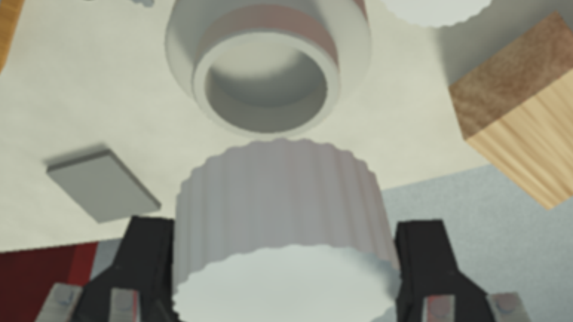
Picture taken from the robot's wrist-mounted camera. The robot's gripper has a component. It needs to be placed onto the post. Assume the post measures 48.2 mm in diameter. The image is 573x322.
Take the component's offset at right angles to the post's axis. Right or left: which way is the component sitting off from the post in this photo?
right

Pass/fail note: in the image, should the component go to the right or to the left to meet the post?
To the left

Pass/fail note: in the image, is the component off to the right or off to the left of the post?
Off to the right

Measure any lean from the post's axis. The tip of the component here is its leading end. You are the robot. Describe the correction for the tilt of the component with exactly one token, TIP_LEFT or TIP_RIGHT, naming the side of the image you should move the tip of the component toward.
TIP_RIGHT
